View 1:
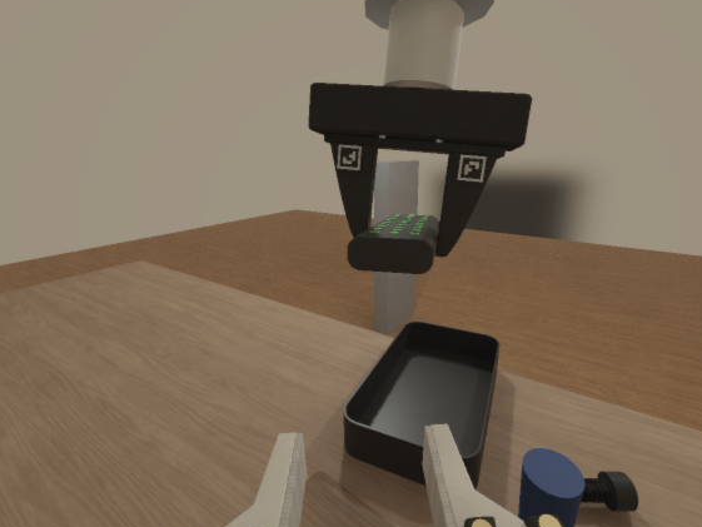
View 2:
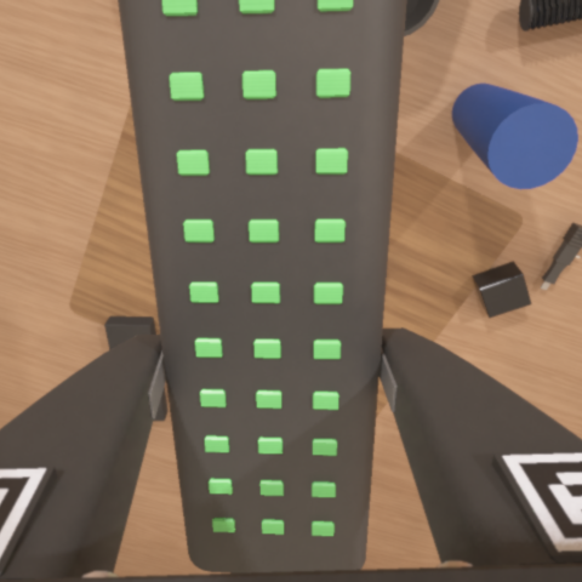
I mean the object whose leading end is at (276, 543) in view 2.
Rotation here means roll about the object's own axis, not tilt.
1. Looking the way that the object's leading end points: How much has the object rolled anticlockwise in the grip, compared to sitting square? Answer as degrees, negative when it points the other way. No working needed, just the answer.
-5
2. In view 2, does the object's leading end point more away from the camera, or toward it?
Away
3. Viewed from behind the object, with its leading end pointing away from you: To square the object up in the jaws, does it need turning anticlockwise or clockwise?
Anticlockwise
